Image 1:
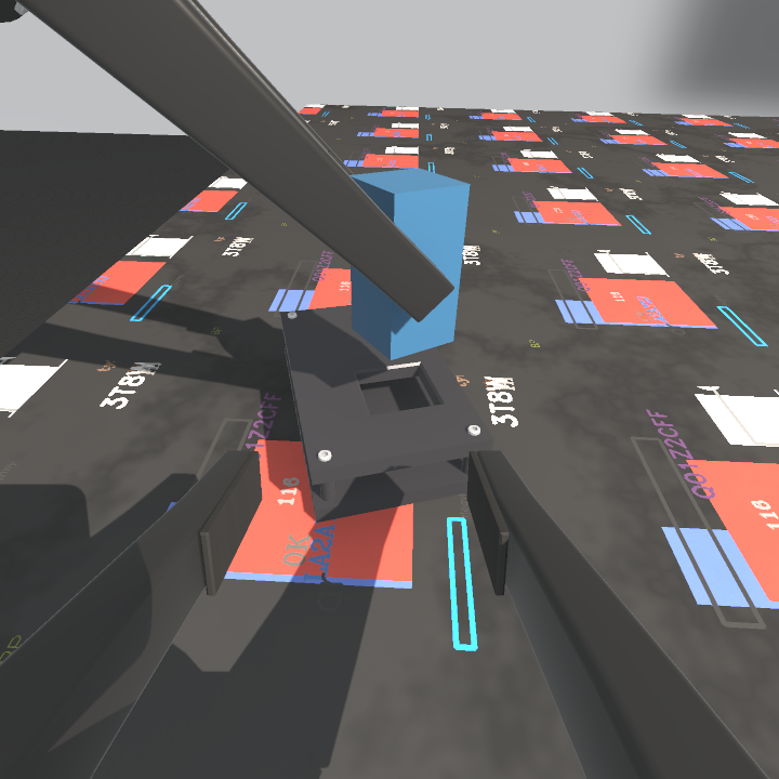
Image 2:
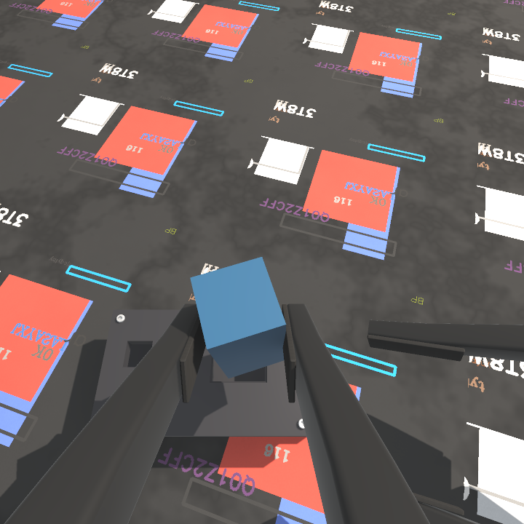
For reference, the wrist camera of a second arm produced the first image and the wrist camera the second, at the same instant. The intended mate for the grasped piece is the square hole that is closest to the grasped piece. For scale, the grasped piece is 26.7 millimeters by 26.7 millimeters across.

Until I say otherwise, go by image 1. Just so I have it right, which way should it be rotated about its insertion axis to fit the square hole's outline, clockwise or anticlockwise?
Clockwise
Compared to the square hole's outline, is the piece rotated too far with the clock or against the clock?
against
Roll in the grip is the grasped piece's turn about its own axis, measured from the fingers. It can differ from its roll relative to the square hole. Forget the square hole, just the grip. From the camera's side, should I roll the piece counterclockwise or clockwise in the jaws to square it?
clockwise
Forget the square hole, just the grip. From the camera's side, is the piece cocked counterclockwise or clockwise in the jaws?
counterclockwise
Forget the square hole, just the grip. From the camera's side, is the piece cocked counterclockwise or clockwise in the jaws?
counterclockwise
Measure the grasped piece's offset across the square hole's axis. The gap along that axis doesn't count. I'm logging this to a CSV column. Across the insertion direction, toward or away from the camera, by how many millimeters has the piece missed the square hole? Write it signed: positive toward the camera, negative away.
6.0
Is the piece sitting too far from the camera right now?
No
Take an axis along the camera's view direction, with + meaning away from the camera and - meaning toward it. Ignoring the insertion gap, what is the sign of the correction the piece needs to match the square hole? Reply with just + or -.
+
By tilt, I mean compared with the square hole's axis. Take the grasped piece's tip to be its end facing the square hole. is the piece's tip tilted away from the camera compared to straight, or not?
no
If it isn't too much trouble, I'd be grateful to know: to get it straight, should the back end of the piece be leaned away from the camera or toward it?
Toward
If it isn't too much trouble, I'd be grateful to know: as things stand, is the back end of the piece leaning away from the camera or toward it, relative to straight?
Away
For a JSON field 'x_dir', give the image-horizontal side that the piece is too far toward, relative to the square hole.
right
